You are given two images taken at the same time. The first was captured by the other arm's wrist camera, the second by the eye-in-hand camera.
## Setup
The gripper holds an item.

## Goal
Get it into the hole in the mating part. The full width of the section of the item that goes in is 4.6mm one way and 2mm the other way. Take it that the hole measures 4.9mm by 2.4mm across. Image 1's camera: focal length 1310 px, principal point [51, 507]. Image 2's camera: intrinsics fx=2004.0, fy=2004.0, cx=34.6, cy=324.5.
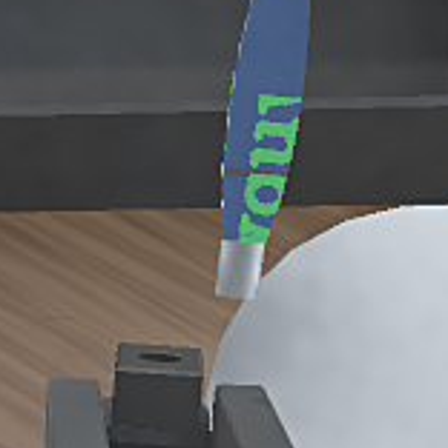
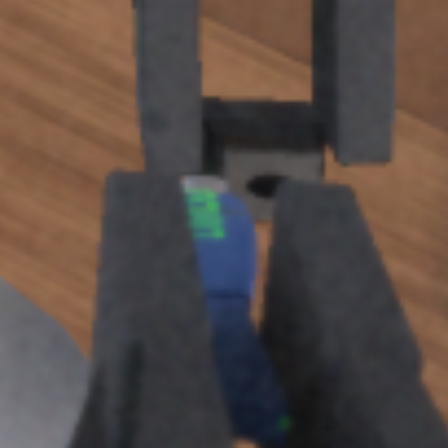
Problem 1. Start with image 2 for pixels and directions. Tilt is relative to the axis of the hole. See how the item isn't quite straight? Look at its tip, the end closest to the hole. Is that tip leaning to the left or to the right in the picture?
Right
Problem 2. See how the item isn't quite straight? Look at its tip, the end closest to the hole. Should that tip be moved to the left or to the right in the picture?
Left
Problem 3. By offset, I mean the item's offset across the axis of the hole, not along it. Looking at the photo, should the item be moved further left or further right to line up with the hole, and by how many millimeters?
Further right, 7.4 mm
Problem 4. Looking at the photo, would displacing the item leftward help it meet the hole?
No
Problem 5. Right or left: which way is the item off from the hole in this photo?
It's off to the left.
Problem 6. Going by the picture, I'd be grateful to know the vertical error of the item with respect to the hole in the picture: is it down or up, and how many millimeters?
Up, 1.9 mm
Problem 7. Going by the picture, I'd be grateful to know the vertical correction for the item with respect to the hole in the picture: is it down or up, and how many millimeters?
Down, 1.9 mm
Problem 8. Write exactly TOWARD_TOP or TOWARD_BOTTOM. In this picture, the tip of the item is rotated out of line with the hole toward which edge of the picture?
TOWARD_TOP
